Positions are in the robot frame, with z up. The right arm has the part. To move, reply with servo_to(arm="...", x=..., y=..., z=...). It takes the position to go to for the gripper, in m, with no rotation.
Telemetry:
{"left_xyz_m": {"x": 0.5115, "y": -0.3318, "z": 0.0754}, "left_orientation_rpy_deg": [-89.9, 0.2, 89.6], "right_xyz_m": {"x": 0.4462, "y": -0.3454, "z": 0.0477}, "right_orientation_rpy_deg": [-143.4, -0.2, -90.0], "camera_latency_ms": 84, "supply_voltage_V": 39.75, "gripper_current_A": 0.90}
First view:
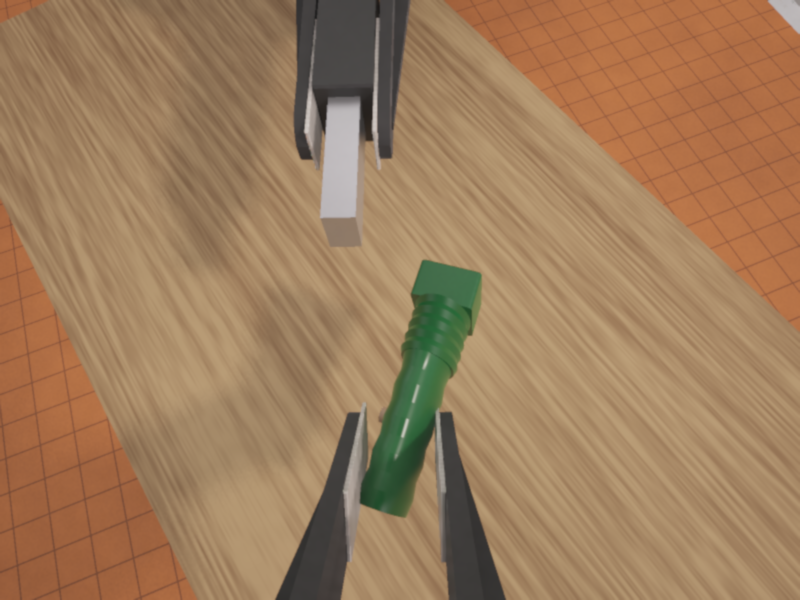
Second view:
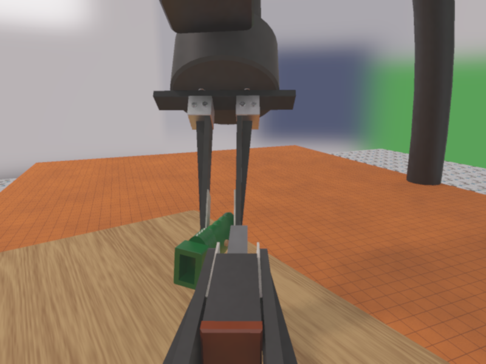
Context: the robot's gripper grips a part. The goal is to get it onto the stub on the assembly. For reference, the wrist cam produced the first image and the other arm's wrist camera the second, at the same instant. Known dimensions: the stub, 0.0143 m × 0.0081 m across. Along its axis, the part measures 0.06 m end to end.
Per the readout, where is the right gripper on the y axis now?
-0.3454 m
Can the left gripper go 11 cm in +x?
servo_to(arm="left", x=0.6215, y=-0.3318, z=0.0754)
